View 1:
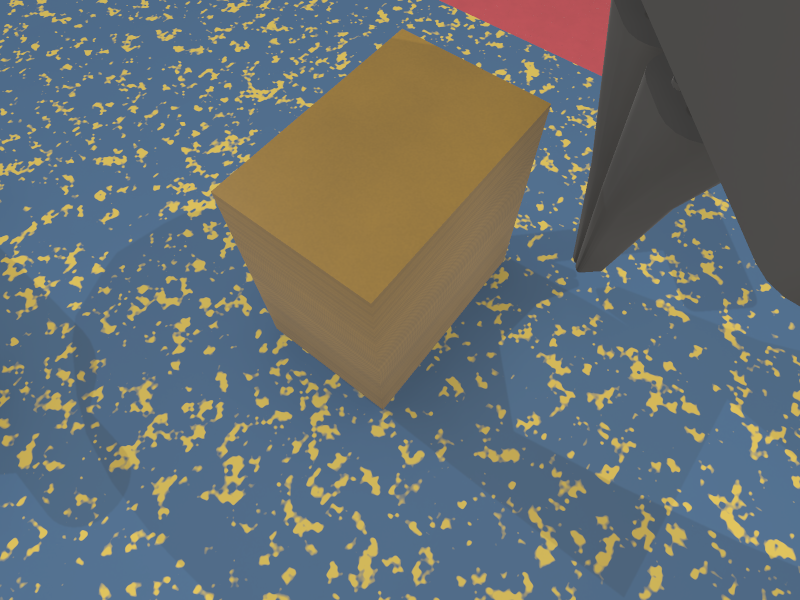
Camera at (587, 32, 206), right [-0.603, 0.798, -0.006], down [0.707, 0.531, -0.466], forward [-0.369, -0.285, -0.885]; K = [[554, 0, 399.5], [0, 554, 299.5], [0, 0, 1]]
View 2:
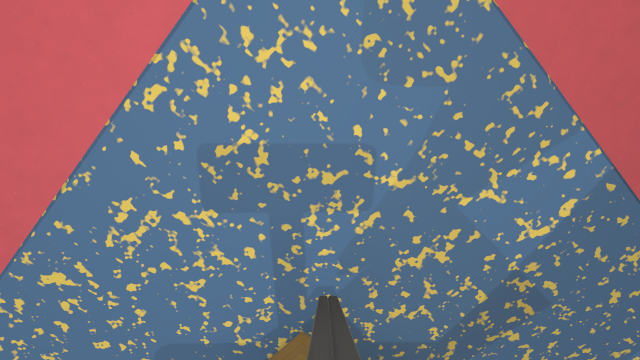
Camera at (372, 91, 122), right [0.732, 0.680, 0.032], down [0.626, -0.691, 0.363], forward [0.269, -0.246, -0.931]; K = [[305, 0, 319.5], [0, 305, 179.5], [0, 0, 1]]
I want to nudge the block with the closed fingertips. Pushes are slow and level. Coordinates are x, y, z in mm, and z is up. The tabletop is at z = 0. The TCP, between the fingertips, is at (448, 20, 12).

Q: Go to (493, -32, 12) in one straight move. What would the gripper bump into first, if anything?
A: The block
